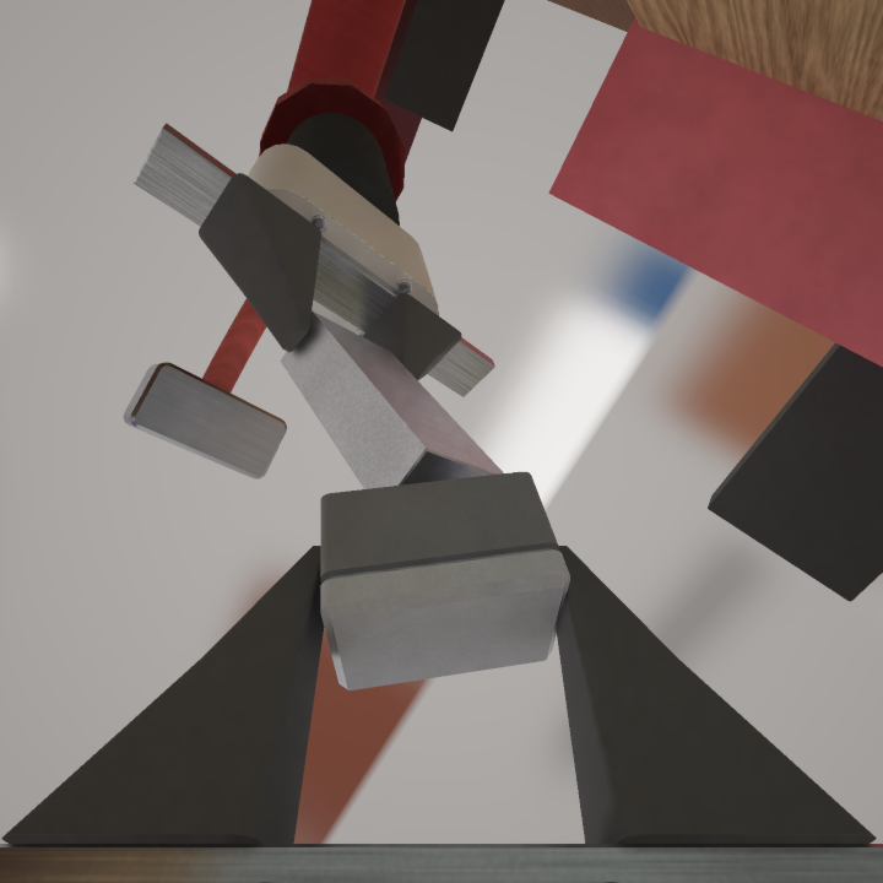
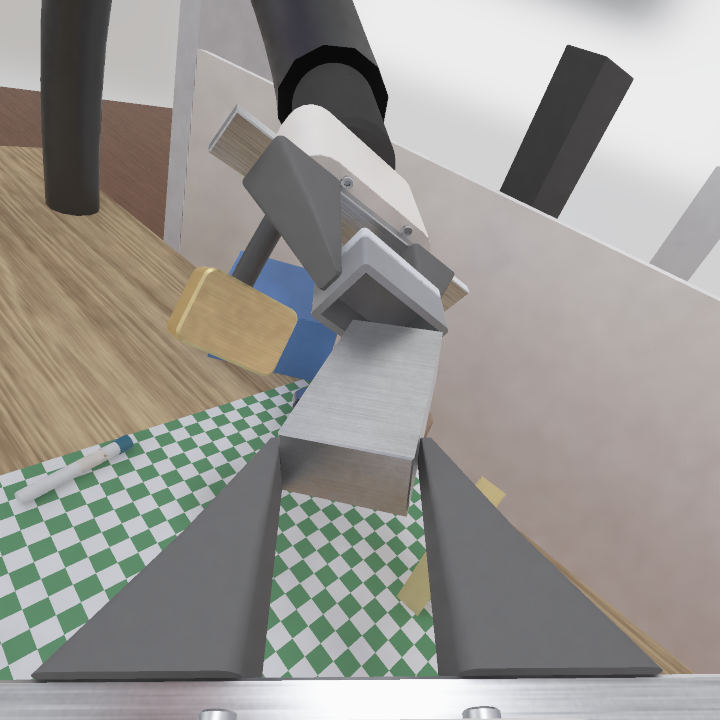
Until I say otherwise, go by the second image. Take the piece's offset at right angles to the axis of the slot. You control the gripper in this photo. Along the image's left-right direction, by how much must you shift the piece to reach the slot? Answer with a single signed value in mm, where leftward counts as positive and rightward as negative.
+3.9 mm
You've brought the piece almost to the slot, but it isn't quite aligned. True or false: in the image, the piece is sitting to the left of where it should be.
False
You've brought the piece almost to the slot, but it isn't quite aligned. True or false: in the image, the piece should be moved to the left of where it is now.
True
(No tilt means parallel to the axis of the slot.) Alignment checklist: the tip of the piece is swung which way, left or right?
right
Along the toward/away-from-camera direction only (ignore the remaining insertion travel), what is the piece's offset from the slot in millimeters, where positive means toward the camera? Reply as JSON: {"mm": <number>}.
{"mm": -4.0}
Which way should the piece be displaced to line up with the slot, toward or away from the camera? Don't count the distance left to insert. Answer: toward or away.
toward
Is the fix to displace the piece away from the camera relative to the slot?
No
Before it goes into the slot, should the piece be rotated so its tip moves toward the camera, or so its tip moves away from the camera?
It should be rotated so its tip moves toward the camera.
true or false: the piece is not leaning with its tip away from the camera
false
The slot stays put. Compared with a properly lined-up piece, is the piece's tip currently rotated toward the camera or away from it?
The tip is rotated 17° away from the camera.
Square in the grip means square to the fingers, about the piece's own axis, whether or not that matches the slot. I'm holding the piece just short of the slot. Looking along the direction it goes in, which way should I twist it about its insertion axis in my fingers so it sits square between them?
Counterclockwise
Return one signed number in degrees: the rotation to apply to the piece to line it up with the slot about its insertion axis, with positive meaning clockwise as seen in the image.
42
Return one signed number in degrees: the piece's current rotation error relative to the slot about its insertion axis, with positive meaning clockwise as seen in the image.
-42
